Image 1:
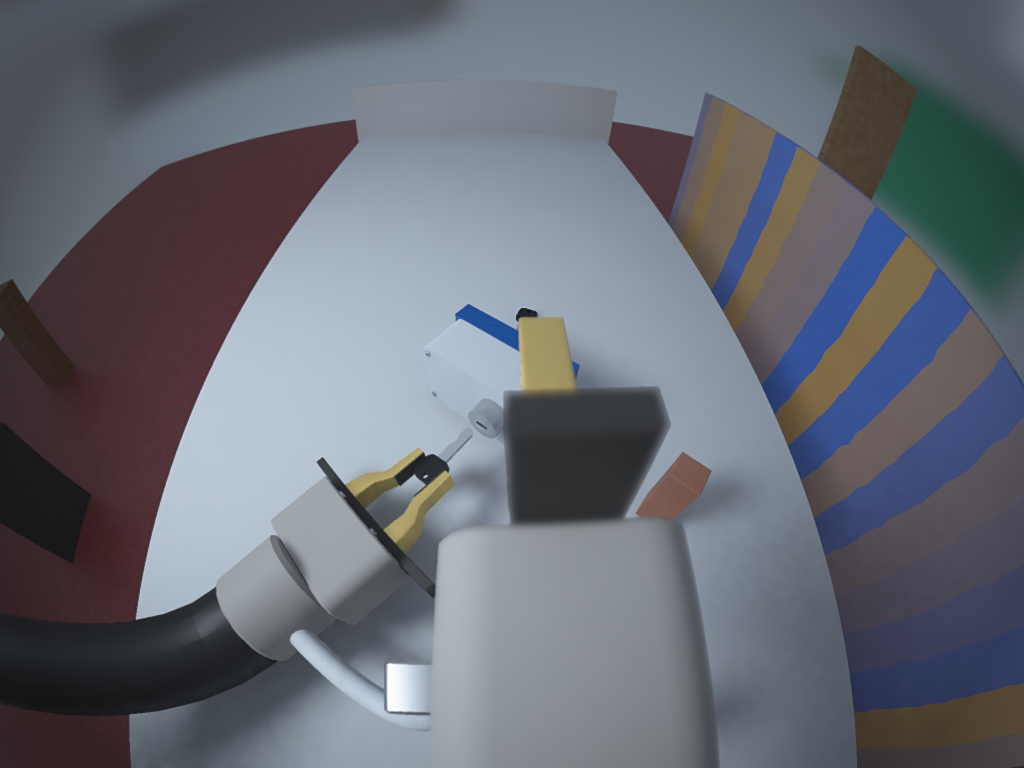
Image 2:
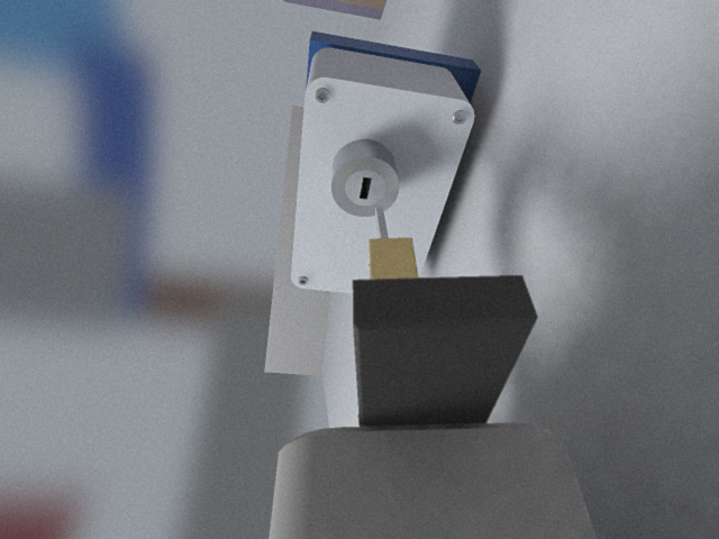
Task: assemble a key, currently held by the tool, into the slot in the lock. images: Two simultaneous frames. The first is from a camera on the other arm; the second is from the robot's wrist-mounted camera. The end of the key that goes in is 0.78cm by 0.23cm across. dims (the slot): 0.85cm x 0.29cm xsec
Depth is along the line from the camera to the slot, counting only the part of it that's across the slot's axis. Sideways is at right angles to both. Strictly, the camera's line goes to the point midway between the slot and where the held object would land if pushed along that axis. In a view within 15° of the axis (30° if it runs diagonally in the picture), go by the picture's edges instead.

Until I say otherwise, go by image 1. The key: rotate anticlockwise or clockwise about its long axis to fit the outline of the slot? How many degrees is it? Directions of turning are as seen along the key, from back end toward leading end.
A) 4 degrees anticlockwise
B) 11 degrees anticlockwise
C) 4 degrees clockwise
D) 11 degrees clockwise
D
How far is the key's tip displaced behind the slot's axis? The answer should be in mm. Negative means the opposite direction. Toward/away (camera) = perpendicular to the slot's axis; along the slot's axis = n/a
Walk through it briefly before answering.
Image 1: leading end at (470, 429), slot at (481, 425)
Image 2: leading end at (378, 211), slot at (365, 188)
Let g be the gap along the axis, d the offset away from image 1's camera, and s the offset to the right in image 1
s ≈ -3.2 mm
In image 1 it looks 6.9 mm out along the axis: 0.91 g + 0.41 d = 6.9
In image 2 it looks 3.9 mm across the axis (right is positive): 0.81 d + 0.58 s = 3.9
Solving: g = 4.4 mm, d = 7.1 mm
=> +7.1
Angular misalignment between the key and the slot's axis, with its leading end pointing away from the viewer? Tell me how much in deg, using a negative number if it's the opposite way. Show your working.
If it were straight, the key would be seen about 67° from end-on
It's seen about 70° from end-on
Its back end leans 70 - 67 = 3° away from the viewer, so its leading end points toward the viewer
=> -3
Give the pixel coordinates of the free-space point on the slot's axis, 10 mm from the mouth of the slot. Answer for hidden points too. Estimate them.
(471, 435)
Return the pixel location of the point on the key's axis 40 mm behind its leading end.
(429, 472)
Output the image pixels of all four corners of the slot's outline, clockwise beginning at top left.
(476, 420), (486, 427), (486, 430), (476, 423)
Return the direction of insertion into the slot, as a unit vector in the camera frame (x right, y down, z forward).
[0.59, -0.62, 0.52]
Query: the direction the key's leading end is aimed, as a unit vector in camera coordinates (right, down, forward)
[0.61, -0.63, 0.48]
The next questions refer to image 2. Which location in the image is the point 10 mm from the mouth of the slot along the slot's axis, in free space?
(366, 204)
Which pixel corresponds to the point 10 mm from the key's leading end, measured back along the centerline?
(381, 229)
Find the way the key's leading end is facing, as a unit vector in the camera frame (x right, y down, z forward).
[-0.07, -0.68, 0.73]
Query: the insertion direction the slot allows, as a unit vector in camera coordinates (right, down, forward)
[-0.03, -0.66, 0.75]
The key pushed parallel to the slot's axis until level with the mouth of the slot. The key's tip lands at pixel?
(377, 204)
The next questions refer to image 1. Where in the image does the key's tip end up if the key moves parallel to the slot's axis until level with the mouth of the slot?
(475, 425)
